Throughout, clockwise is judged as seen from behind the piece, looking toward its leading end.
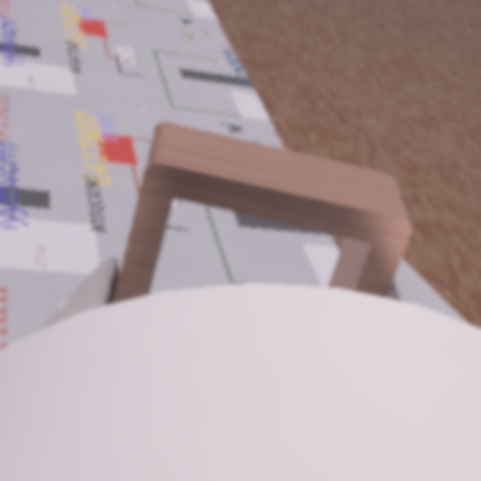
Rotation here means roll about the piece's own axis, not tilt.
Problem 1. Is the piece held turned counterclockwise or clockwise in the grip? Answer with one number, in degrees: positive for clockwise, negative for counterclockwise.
+15.7
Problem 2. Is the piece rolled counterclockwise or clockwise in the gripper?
clockwise
